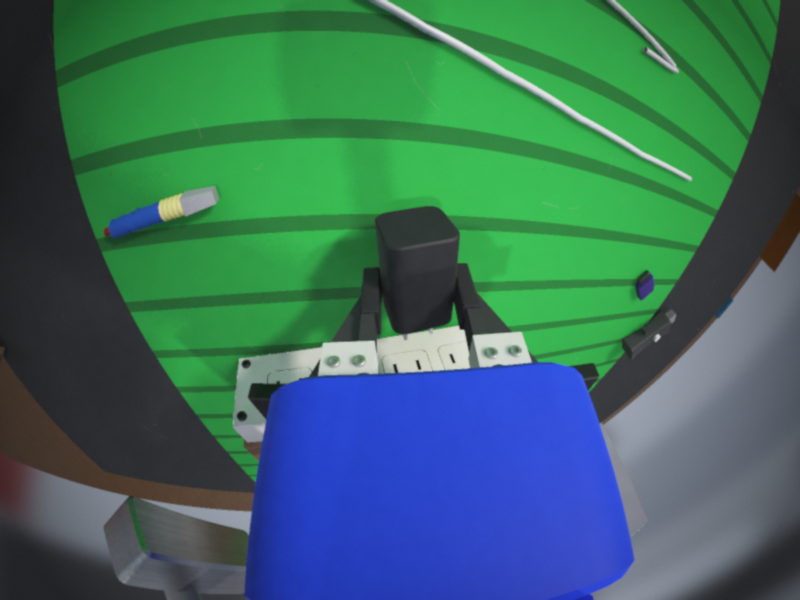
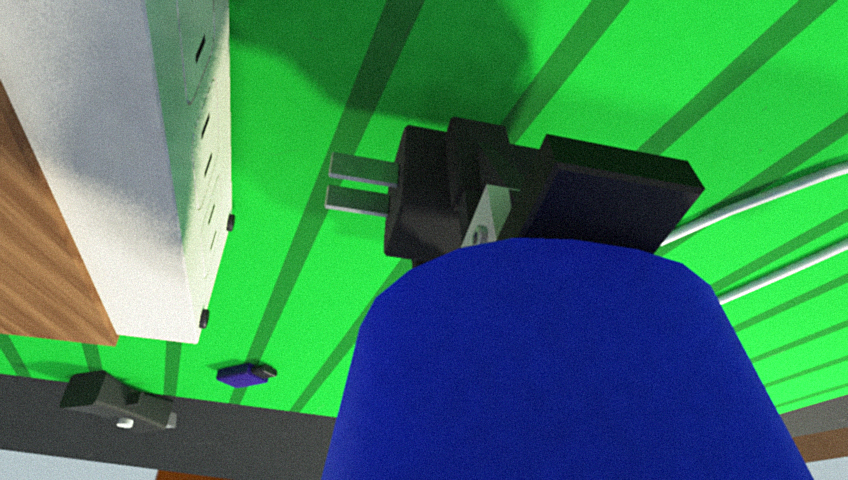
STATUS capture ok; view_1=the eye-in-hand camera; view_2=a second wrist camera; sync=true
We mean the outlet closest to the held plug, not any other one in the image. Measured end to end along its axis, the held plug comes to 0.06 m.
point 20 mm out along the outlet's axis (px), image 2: (298, 164)
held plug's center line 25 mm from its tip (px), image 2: (429, 197)
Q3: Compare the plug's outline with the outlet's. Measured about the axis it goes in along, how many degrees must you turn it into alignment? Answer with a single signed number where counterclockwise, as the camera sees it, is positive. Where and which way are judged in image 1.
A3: -3 degrees
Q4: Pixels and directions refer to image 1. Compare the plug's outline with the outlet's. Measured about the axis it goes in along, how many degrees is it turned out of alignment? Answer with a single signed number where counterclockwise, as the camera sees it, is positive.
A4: +3 degrees
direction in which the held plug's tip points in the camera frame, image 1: [0.05, 0.70, 0.71]
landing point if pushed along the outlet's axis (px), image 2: (208, 157)
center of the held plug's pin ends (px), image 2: (327, 180)
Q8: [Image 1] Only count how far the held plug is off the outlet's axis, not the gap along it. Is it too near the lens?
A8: No
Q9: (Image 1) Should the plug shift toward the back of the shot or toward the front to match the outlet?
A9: Toward the front
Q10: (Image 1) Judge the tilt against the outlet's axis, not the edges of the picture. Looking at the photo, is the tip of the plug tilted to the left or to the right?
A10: To the right.
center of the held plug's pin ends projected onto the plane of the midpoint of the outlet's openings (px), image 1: (414, 365)
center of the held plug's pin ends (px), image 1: (416, 332)
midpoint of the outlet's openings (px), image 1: (407, 366)
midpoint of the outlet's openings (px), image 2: (207, 146)
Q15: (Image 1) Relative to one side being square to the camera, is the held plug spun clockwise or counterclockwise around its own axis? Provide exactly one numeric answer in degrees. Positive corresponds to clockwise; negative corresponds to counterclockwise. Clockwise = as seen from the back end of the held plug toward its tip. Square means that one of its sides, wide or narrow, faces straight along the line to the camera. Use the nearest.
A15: -17
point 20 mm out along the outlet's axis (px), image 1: (408, 344)
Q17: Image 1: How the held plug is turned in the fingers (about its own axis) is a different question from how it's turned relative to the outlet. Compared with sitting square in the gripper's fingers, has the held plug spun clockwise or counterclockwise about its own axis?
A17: counterclockwise
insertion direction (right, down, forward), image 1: [-0.01, 0.71, 0.70]
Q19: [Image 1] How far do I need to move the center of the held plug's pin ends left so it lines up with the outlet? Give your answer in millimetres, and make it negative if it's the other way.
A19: 3.8
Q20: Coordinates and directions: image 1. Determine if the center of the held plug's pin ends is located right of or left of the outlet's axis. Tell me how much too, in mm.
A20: right, 3.8 mm
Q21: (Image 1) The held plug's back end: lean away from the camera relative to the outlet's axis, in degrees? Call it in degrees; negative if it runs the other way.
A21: -1
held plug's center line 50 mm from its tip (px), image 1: (416, 246)
